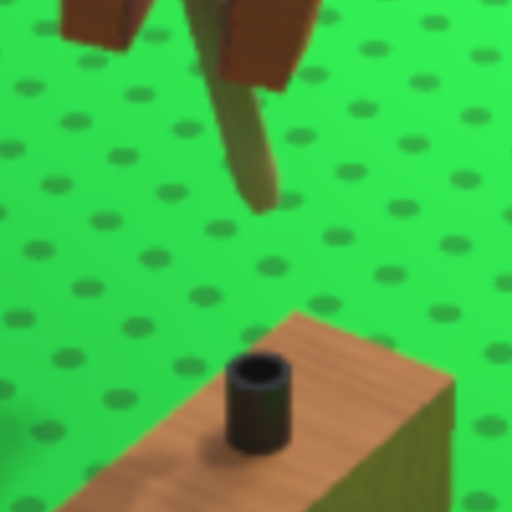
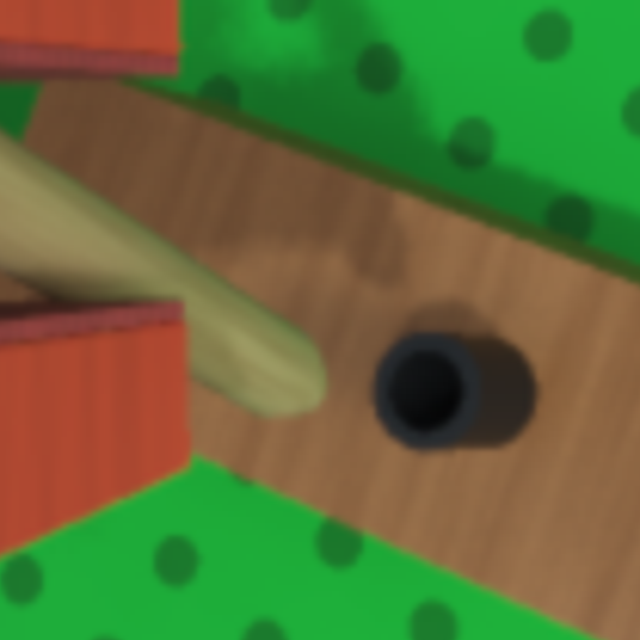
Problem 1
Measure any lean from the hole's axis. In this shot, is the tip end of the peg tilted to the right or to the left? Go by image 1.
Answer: It's tilted to the right.
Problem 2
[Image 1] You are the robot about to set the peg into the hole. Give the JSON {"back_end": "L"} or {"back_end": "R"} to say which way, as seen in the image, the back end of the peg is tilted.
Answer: {"back_end": "L"}
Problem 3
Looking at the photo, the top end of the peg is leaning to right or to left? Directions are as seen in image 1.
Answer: left
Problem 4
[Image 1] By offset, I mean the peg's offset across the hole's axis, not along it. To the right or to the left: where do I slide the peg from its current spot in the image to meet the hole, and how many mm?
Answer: To the left, 0.7 mm
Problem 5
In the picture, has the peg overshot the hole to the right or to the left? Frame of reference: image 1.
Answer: It has overshot to the right.
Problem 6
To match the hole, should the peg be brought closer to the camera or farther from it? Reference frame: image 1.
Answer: Closer
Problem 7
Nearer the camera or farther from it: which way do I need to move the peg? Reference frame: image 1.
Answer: Nearer the camera.
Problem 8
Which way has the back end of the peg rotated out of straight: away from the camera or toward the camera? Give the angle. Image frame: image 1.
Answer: Away from the camera, 5°
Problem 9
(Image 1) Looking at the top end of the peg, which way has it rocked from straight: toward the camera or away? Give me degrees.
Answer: Away from the camera, 5°
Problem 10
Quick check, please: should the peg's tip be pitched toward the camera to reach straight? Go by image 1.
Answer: No
